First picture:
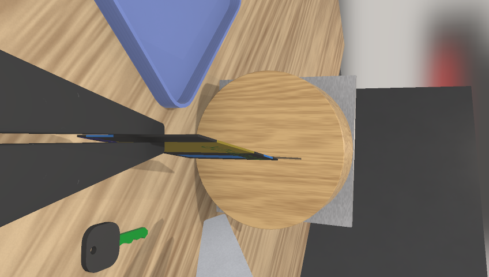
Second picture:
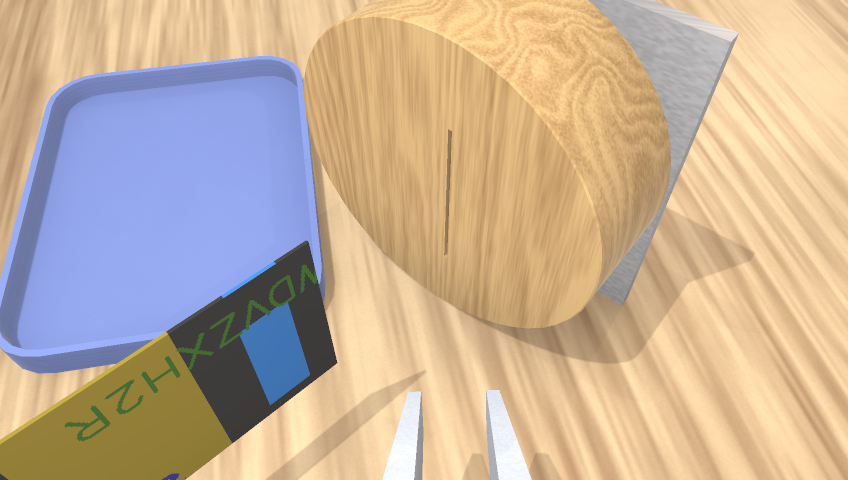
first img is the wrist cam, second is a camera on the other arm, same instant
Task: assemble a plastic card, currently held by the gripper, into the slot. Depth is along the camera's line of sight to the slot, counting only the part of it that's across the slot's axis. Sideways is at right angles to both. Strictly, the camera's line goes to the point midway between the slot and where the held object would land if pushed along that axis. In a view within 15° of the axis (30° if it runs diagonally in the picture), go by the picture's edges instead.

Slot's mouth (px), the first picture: (262, 156)
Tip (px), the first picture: (232, 158)
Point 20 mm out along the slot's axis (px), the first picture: (250, 158)
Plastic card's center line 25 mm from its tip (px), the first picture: (211, 153)
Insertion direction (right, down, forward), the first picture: [0.40, 0.00, 0.92]
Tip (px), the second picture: (324, 308)
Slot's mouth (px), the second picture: (447, 200)
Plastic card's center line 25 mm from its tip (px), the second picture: (240, 368)
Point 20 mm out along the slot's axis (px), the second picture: (403, 242)
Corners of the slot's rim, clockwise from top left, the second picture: (448, 132), (451, 134), (447, 255), (444, 253)
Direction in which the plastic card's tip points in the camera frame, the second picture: [0.74, -0.53, 0.42]
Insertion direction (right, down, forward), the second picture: [0.63, -0.61, 0.48]
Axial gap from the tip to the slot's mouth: 49.6 mm
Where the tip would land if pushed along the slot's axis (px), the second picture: (444, 196)
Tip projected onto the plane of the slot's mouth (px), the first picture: (263, 155)
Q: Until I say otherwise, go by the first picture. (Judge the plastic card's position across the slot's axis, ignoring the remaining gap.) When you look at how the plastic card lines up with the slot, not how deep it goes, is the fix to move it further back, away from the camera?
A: Yes
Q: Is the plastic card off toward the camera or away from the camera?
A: toward the camera
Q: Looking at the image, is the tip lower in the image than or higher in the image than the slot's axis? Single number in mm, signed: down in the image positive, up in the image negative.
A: -1.1
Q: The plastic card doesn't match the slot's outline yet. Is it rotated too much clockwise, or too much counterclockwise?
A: It's rotated too much counterclockwise.
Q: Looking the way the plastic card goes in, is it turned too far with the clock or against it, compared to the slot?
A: Against it
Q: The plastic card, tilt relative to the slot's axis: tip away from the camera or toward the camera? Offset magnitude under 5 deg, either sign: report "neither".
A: neither
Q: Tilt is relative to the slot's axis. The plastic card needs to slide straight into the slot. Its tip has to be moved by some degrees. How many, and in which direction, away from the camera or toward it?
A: 2 degrees, toward the camera.
